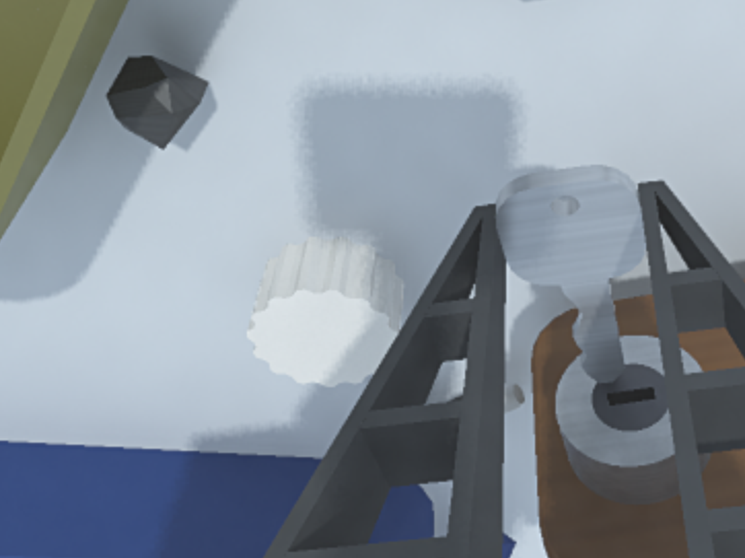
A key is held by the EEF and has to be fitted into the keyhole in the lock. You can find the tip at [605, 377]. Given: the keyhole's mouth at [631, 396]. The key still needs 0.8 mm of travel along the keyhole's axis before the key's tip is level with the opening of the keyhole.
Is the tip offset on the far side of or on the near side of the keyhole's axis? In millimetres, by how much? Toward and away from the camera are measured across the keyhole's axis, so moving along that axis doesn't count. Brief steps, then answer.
Tip at [605, 377], keyhole at [631, 396]
Gap along the axis ≈ 0.8 mm
Pushed straight in, it lands at [605, 380]
Its miss has a component of 20.9 px to the far side
Scale that way ≈ 4.83 px/mm
Offset = 20.9 / 4.83 = 4.3 mm
So: 4.3 mm to the far side
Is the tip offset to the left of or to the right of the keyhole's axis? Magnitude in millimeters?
3.7 mm left
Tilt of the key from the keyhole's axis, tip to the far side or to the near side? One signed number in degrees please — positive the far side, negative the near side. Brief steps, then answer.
If it were straight, the key would be seen about 37° from end-on
It's seen about 35° from end-on
Its rear end leans 37 - 35 = 2° to the near side, so its tip points to the far side
So: +2
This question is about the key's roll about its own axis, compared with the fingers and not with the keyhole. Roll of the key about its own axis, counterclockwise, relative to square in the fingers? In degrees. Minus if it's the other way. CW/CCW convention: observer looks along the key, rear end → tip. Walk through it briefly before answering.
Across its tip, its midline runs from [598, 378] to [611, 376]
Square in the fingers, that would run from [598, 378] to [611, 376]
So it's rolled about 0°
So: 0
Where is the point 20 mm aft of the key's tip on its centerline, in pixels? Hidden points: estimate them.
[588, 305]
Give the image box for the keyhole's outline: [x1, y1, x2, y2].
[606, 386, 655, 406]
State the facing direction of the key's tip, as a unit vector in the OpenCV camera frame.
[0.17, 0.74, 0.65]
